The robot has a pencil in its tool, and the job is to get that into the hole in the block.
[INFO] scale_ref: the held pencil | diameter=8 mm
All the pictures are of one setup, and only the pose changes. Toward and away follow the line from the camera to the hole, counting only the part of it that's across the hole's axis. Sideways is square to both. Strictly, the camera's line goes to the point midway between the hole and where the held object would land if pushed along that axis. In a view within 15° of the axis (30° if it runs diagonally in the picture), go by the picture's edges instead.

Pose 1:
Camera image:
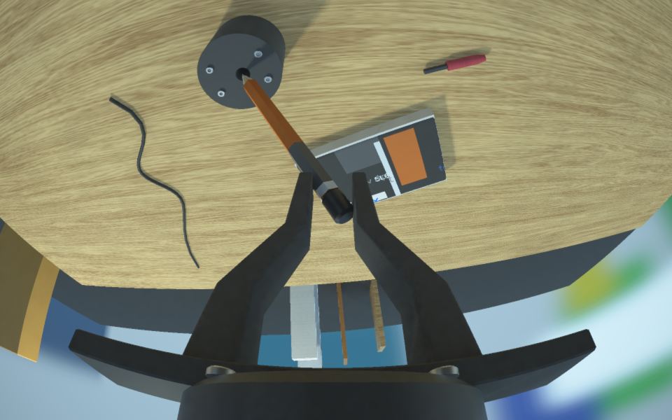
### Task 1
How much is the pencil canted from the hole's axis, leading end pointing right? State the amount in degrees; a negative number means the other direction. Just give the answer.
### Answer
-25

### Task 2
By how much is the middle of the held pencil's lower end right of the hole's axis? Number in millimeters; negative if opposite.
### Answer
0
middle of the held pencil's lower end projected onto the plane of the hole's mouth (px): (243,74)
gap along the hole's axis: 1 mm

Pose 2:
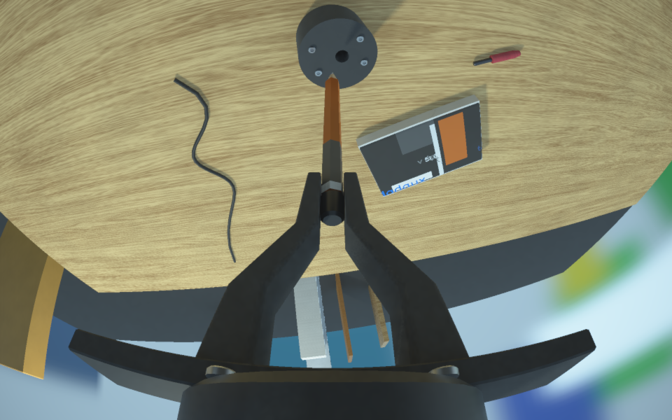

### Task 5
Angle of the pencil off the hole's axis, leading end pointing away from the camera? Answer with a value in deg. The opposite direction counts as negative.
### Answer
4

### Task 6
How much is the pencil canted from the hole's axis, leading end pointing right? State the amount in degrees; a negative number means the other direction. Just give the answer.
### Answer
7

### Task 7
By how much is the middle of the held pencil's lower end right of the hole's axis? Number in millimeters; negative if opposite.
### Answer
-9
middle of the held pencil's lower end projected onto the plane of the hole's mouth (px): (329,65)
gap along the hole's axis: 11 mm

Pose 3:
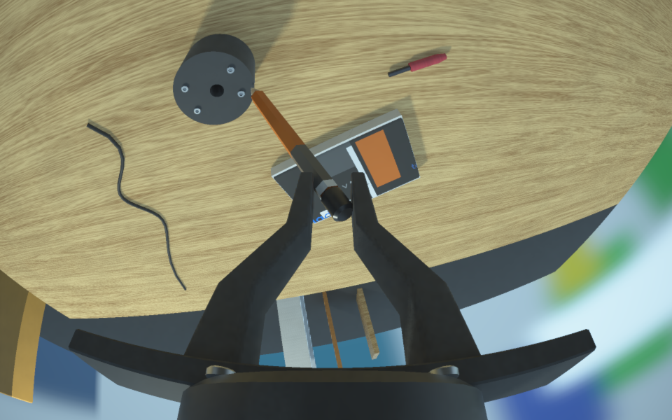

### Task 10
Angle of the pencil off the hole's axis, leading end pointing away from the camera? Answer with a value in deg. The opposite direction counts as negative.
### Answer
6

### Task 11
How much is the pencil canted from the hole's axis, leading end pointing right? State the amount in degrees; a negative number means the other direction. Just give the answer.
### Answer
-16

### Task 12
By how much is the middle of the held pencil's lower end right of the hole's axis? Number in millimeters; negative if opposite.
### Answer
20
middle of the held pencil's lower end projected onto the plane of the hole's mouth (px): (251,86)
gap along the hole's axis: 1 mm

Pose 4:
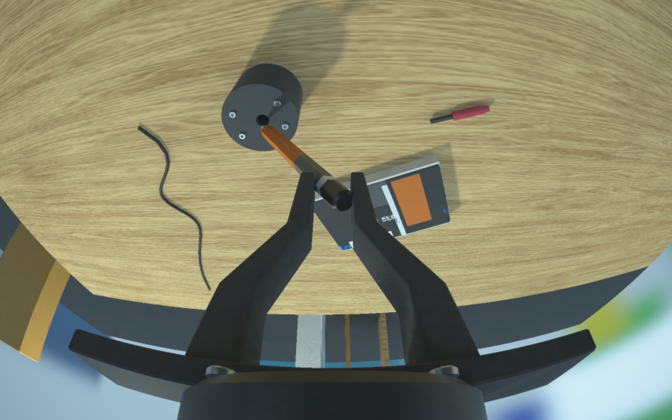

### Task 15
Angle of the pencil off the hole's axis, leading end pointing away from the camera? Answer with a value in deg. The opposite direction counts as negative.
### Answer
26

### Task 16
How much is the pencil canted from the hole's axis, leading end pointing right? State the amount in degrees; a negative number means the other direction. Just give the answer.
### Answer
-17

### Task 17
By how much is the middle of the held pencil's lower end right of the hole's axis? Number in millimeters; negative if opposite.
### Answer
1
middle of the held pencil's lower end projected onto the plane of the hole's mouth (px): (262,124)
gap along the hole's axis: 2 mm

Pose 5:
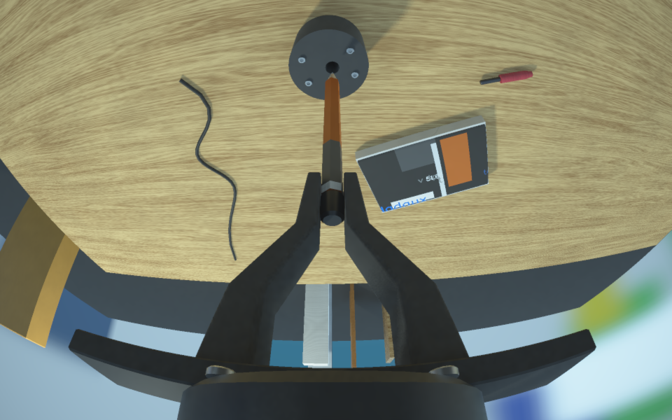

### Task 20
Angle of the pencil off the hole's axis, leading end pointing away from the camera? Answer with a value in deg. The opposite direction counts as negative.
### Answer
0

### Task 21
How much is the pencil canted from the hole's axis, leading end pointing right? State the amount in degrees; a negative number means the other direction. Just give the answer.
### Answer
0

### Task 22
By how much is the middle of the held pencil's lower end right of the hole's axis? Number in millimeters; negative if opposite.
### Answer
0
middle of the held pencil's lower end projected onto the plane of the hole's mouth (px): (332,67)
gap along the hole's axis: 8 mm

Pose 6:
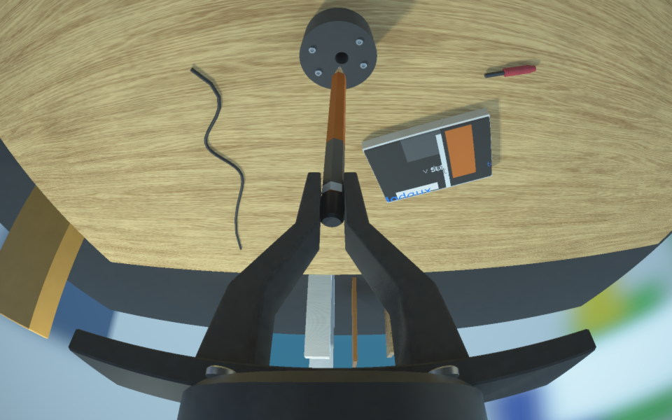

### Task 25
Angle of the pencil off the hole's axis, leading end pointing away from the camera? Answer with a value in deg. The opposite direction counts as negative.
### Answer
-2

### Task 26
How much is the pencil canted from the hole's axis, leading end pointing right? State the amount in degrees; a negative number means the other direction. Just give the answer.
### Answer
2

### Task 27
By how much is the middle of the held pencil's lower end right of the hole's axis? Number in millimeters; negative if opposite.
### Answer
-1
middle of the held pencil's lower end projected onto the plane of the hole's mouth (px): (339,55)
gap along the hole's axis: 17 mm

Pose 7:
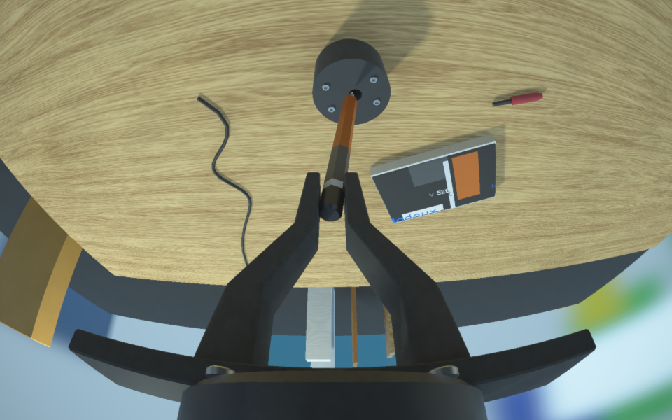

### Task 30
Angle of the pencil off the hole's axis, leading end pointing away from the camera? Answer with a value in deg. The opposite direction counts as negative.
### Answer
10

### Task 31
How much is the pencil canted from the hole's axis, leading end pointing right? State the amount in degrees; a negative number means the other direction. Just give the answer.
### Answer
6

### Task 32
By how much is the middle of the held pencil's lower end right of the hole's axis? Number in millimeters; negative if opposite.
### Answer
-2
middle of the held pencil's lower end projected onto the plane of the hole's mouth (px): (351,90)
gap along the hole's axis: 3 mm

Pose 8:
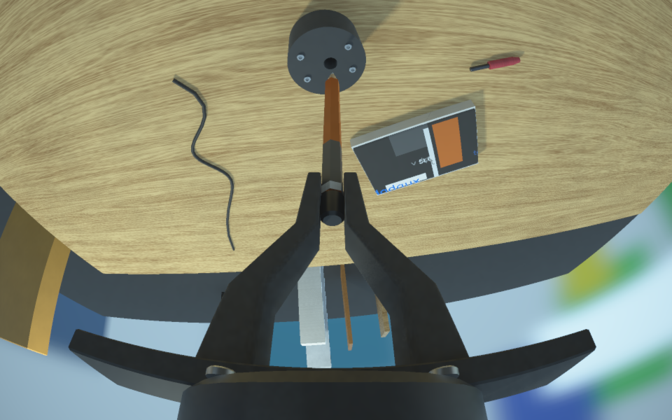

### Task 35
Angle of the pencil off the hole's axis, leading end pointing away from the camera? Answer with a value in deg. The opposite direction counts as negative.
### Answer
5

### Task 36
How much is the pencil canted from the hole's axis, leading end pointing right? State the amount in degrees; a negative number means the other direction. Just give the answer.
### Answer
4

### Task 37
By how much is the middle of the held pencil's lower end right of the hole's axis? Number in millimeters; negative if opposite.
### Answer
0
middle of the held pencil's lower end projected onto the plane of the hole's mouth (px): (330,63)
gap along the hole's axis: 13 mm
